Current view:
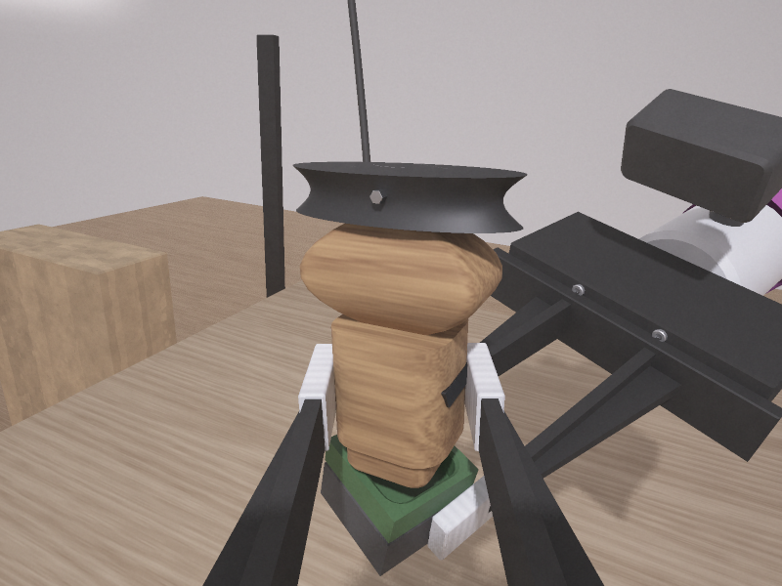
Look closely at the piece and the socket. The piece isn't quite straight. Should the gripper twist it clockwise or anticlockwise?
clockwise
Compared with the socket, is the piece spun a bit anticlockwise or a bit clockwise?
anticlockwise
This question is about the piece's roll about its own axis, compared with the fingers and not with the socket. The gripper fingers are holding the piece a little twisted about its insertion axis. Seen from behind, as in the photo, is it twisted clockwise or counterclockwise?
Clockwise
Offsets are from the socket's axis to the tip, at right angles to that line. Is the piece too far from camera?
No
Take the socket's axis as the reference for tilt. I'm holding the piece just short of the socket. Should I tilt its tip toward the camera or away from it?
Away from the camera.
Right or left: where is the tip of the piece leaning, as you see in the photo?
right
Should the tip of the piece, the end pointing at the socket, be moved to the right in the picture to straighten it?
No
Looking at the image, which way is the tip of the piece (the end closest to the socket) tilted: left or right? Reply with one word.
right
